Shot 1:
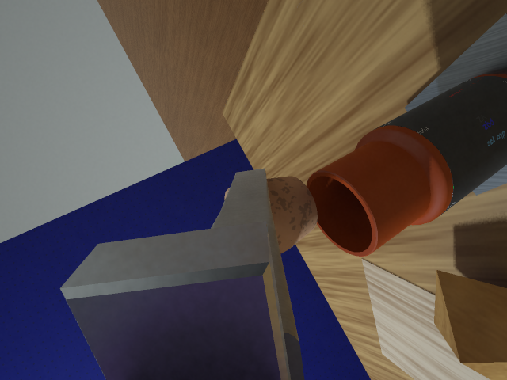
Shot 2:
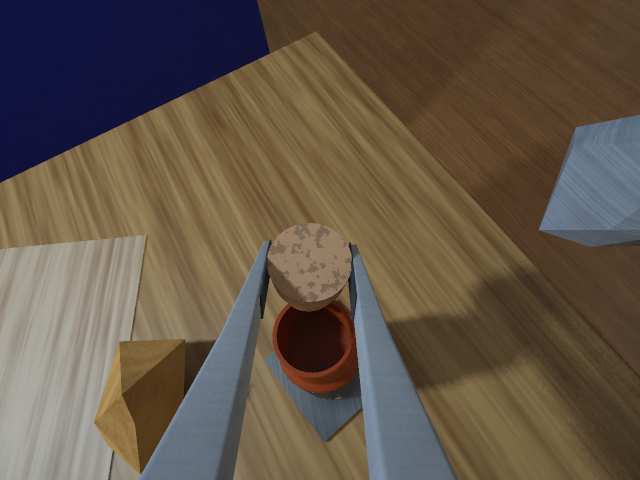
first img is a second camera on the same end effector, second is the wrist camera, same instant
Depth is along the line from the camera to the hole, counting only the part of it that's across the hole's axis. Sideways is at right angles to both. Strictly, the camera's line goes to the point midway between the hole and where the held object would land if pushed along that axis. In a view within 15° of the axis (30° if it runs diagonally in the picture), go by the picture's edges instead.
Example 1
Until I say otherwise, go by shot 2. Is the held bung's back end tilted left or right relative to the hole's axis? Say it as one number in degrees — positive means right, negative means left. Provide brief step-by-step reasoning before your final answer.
Leading end at (308, 283)
20 mm back along its center line: (309, 267)
If it were straight, that would be at (302, 267)
The difference has a component of 6.2 px right
At about 2.53 px/mm, that's 6.2 / 2.53 = 2.5 mm
Its back end leans asin(2.5 / 20) = 7° that way, so its leading end points left
=> 7

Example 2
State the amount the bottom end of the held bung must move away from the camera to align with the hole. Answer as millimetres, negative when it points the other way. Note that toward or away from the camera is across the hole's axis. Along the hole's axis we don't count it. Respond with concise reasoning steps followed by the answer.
Shot 2: leading end at (308, 283), hole at (312, 333)
Shot 1: leading end at (297, 204), hole at (337, 214)
Let g be the gap along the axis, d the offset away from shot 2's camera, and s the offset to the right in shot 2
s ≈ 7.1 mm
In shot 2 it looks 19.7 mm out along the axis: 0.23 g + 0.97 d - 0.09 s = 19.7
In shot 1 it looks 11.0 mm out along the axis: 0.85 g + 0.51 d - 0.15 s = 11.0
Solving: g = 1.9 mm, d = 20.5 mm
=> -20.5
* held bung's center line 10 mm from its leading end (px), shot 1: (278, 212)
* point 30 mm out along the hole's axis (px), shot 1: (270, 256)
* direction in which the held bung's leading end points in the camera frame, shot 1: [0.86, -0.31, 0.41]
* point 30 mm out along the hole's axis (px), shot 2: (303, 316)
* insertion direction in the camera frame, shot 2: [0.10, 0.43, 0.90]
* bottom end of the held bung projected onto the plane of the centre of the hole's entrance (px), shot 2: (309, 285)
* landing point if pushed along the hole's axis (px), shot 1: (301, 202)

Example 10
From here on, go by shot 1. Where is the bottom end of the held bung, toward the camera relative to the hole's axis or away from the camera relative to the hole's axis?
away

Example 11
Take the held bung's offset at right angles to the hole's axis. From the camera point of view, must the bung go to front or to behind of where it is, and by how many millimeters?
To front, 18.5 mm
